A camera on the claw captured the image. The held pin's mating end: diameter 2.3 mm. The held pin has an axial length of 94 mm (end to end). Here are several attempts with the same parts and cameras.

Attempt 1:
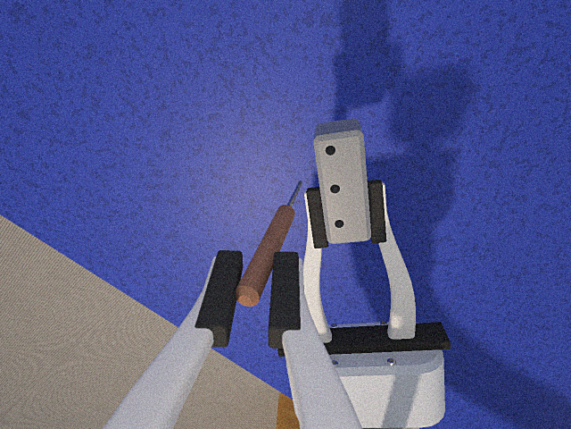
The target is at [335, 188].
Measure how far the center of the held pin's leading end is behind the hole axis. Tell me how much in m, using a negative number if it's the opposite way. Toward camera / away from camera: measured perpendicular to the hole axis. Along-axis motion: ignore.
-0.005

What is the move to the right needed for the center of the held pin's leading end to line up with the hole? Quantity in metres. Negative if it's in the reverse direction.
0.018

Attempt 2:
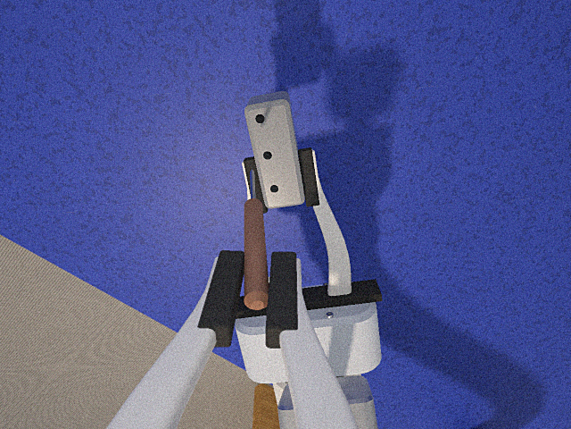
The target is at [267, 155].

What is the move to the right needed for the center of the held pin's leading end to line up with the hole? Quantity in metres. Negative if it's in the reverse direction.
0.007

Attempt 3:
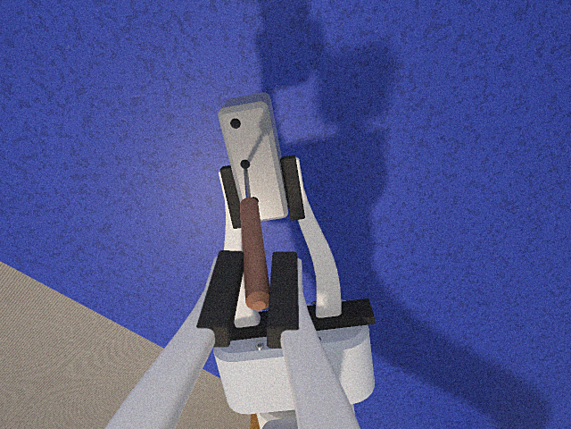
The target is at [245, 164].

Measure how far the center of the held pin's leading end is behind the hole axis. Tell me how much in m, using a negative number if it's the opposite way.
0.002

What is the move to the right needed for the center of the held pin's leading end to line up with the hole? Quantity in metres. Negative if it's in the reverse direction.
-0.001

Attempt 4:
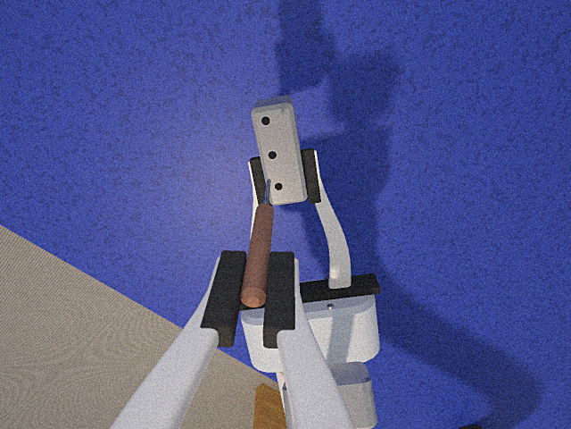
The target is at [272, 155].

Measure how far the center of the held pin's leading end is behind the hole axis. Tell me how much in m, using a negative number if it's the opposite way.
0.000

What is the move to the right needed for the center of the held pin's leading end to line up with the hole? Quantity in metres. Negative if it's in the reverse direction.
0.000
